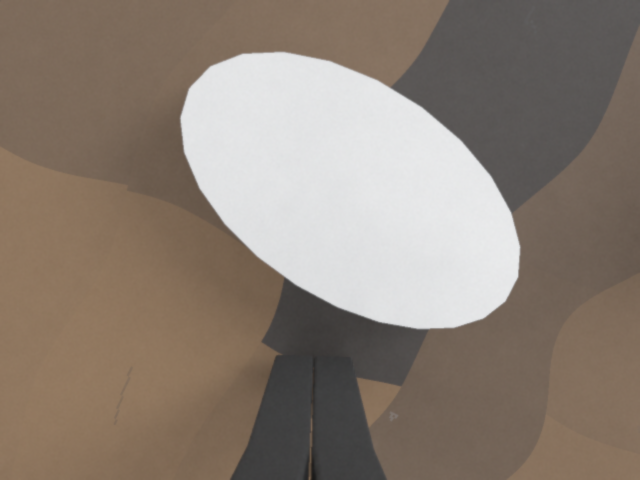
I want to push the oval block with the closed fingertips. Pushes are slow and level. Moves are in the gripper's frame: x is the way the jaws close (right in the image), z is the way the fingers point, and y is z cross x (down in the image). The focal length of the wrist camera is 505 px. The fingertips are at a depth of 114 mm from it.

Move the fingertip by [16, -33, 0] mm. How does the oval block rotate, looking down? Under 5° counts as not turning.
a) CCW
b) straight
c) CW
a
